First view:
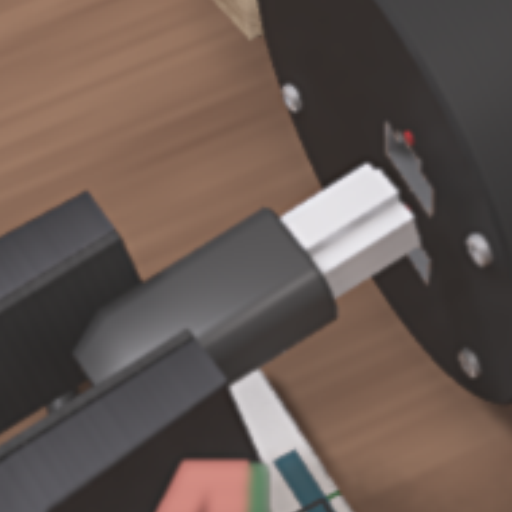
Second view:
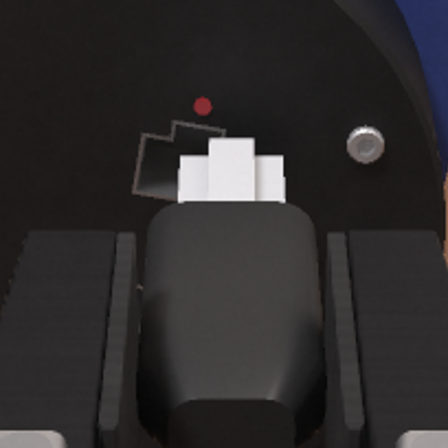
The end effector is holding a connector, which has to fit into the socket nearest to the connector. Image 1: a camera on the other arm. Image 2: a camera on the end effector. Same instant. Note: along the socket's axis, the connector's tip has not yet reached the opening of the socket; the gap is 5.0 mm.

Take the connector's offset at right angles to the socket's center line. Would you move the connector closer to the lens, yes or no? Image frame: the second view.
No
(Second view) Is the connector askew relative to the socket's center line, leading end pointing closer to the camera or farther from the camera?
Closer
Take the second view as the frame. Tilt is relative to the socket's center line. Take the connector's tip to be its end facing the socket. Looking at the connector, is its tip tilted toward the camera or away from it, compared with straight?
toward
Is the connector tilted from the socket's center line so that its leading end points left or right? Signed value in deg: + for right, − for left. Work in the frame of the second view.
-2.8
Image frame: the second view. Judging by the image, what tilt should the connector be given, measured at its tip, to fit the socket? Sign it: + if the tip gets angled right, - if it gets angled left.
2.8°
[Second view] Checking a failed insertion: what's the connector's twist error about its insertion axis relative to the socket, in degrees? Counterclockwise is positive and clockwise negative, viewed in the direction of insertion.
9.9°
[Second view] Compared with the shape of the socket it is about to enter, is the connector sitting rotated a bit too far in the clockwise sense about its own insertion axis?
No
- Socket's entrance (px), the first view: [409, 170]
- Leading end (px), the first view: [395, 203]
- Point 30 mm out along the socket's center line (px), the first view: [219, 264]
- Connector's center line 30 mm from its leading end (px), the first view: [211, 318]
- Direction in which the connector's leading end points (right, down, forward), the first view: [0.83, -0.53, 0.16]
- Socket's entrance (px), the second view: [191, 172]
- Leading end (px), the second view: [231, 180]
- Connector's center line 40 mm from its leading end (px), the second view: [231, 382]
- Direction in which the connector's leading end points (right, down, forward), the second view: [0.00, -0.55, 0.83]
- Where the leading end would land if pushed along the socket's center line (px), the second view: [233, 164]
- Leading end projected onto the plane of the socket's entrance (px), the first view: [426, 187]
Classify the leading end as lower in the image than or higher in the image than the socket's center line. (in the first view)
Lower
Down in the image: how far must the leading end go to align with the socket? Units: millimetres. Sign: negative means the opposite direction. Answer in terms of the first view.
-3.2
